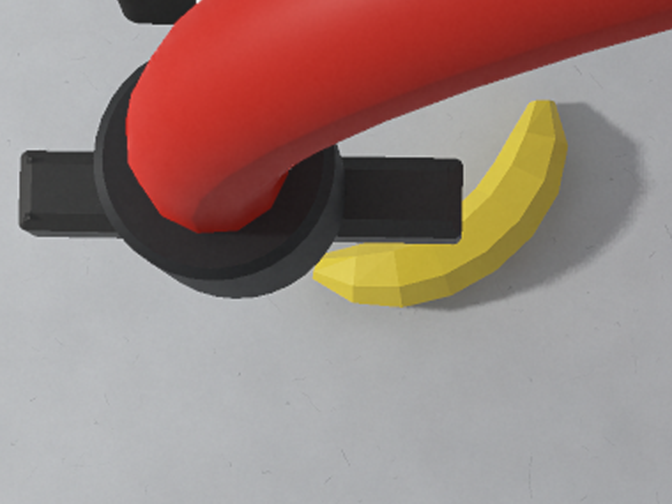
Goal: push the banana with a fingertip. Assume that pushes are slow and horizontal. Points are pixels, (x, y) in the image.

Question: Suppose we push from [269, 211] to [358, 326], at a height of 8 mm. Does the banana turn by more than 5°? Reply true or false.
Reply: true
